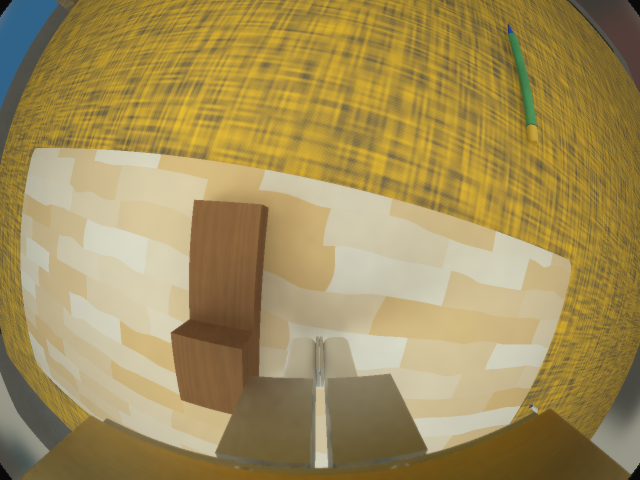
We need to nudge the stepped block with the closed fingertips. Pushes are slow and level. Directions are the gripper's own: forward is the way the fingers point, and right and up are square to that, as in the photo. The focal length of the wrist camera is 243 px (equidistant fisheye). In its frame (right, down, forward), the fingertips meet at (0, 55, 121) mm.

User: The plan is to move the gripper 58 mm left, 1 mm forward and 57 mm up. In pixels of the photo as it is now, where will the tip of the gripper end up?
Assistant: (207, 238)

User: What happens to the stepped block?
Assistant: It slides, and turns counterclockwise by about 35° (seen from above).
